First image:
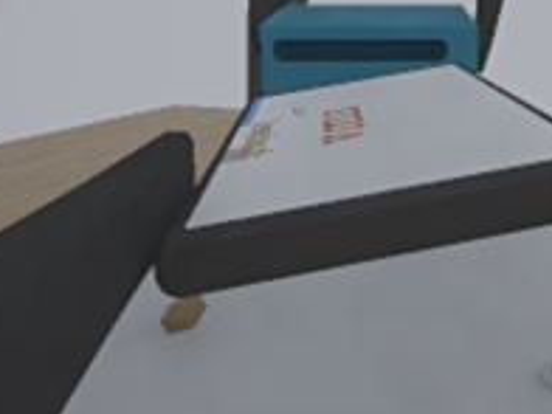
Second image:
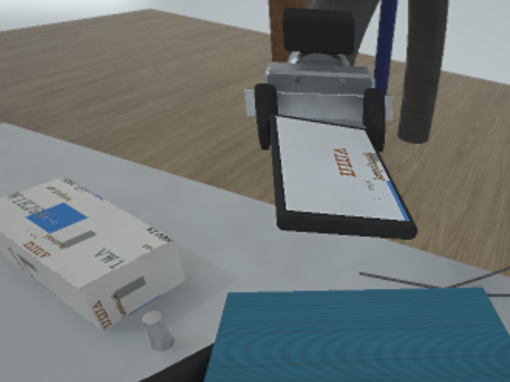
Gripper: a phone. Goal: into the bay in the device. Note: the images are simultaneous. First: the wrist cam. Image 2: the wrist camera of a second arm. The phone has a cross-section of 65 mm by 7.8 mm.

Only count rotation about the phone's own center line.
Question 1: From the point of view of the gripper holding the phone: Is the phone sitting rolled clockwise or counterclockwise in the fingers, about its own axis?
counterclockwise
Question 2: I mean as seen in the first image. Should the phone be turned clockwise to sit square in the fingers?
yes
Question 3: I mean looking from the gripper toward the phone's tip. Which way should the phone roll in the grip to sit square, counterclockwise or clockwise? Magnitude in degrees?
clockwise, 9 deg
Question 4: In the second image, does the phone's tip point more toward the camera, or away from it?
toward
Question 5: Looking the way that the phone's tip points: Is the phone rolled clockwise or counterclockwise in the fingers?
counterclockwise
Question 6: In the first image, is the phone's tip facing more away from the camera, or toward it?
away
